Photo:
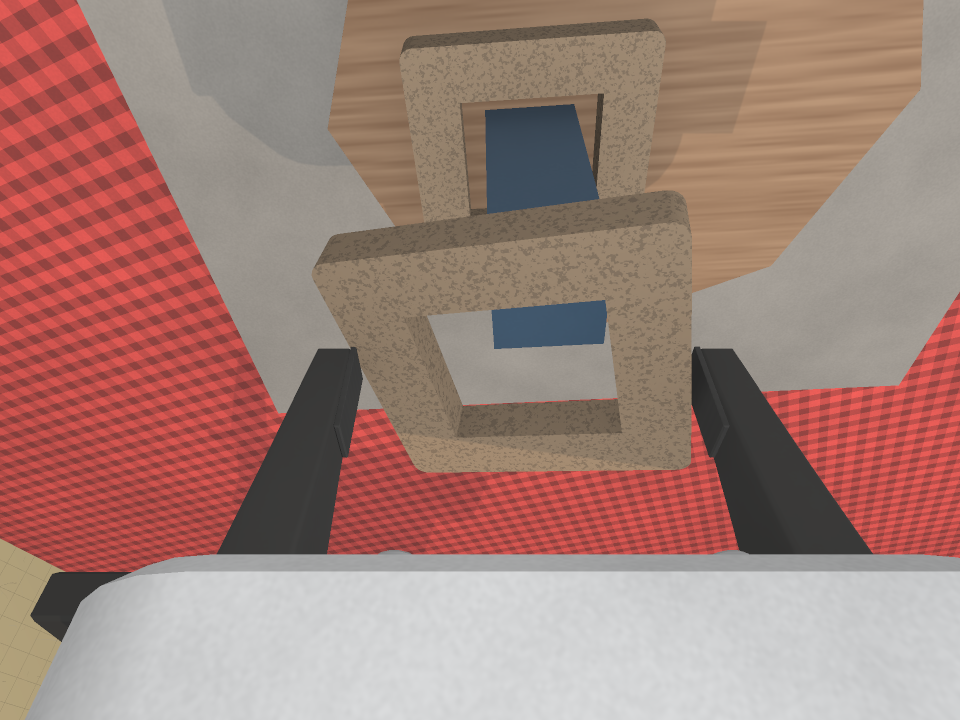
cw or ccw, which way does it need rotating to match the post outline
cw
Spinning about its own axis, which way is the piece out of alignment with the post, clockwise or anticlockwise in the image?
It's out anticlockwise.
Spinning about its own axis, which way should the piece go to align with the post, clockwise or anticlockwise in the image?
It should go clockwise.
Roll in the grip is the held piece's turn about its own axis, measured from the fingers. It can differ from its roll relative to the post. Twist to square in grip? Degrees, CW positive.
+14°
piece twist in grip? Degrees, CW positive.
-14°
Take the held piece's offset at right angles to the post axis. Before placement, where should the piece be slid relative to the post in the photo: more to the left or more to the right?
It should be slid more to the right.
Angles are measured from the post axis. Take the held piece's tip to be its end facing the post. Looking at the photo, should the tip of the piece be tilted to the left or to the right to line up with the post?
To the left.
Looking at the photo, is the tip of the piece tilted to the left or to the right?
To the right.
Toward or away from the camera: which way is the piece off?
Away from the camera
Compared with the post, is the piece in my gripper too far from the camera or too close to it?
It's too far from the camera.
